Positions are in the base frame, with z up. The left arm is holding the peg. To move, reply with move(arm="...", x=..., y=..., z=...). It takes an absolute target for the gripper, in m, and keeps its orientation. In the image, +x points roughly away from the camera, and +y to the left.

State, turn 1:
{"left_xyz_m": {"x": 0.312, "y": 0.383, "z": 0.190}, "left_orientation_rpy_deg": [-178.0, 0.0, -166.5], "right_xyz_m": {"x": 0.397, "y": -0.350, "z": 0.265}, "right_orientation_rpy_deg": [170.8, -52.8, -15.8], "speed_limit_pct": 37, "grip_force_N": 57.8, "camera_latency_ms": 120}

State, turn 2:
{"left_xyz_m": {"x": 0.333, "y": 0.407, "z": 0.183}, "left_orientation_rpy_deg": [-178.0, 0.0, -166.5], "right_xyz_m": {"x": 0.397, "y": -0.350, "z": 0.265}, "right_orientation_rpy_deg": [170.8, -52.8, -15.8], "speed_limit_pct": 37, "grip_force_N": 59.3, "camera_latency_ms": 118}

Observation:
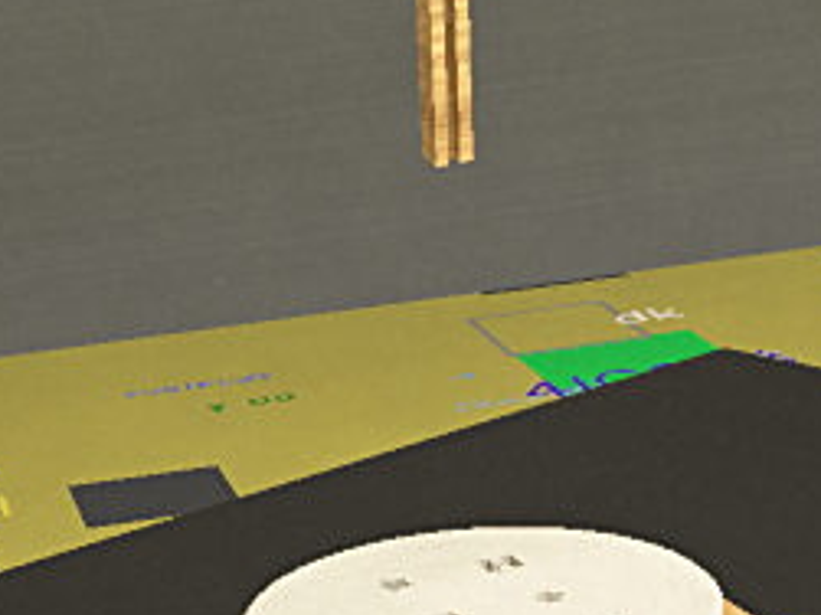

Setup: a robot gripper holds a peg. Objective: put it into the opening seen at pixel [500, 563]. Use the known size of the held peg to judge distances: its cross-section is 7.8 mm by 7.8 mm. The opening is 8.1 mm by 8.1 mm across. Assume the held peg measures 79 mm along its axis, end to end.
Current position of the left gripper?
{"x": 0.333, "y": 0.407, "z": 0.183}
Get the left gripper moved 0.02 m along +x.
move(arm="left", x=0.353, y=0.407, z=0.183)
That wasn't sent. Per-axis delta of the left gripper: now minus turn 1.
{"x": 0.021, "y": 0.024, "z": -0.007}
